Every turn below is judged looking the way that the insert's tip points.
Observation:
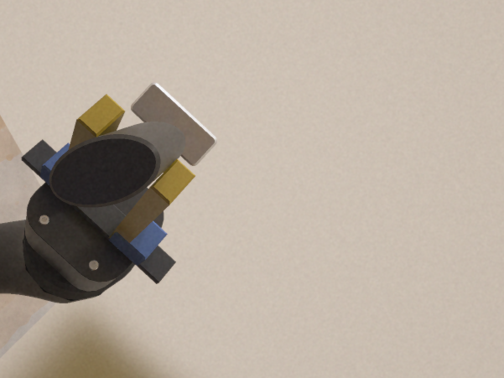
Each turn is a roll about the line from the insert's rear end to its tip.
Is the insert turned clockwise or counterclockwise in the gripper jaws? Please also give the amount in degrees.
31° counterclockwise
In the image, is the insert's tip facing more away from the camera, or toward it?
Toward
